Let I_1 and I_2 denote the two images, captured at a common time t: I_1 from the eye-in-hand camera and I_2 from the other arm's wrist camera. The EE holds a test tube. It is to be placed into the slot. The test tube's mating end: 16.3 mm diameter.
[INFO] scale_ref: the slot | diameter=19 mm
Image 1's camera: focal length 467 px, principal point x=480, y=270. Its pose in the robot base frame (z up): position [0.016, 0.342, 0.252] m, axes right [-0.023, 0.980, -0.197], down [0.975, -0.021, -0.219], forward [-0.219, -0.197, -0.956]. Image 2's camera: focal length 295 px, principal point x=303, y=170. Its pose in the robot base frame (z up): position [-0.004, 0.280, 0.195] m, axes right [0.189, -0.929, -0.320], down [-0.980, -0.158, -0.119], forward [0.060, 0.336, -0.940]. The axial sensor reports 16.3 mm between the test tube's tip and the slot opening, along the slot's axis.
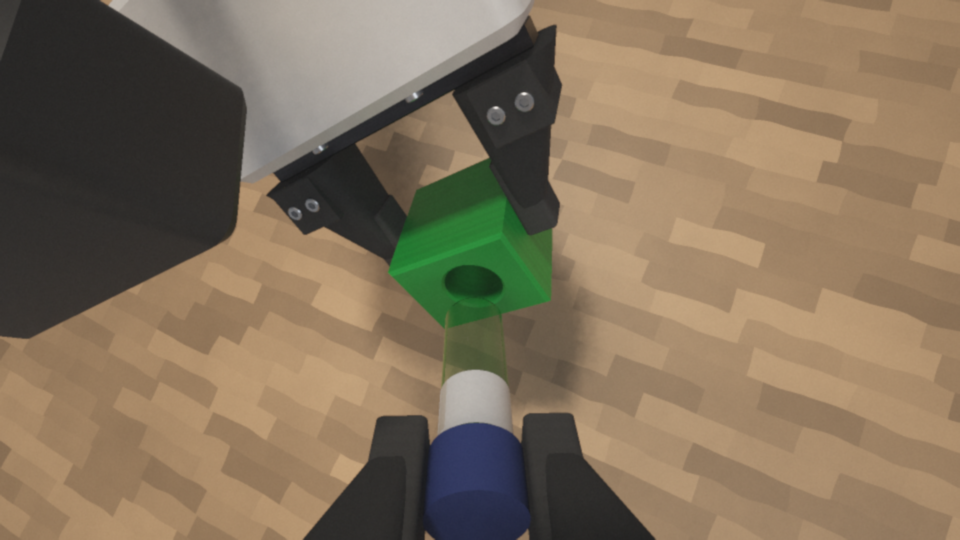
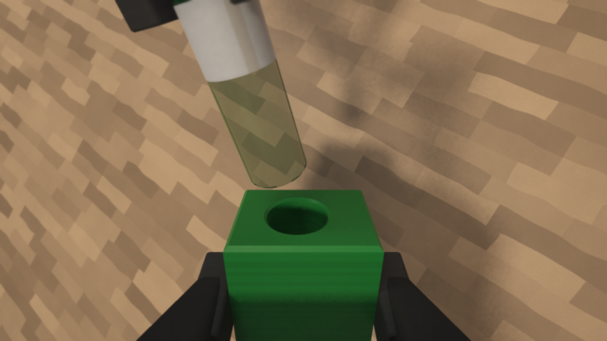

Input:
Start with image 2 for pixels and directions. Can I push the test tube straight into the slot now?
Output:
Not yet. Swing the test tube's rear end 15° right and 8° away from the camera, pivoting on its tip. Move the test tube 5 mm right and 3 mm away from the camera. Then slide it straight in.
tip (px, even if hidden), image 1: x=474, y=318
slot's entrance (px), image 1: x=473, y=287
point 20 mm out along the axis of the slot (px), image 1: x=464, y=338
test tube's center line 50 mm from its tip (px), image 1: x=476, y=476
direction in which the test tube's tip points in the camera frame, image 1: [-0.02, -0.54, 0.84]
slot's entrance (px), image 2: x=297, y=214
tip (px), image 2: x=279, y=171
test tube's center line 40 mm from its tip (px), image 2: x=221, y=13
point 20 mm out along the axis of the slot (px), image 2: x=296, y=154
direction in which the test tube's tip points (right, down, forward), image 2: [0.25, 0.80, 0.54]
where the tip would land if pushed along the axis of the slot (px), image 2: x=280, y=220
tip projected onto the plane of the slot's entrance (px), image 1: x=480, y=276
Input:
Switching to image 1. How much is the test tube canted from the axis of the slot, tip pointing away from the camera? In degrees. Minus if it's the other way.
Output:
+16
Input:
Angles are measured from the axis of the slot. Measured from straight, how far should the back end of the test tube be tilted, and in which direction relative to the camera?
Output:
16°, away from the camera
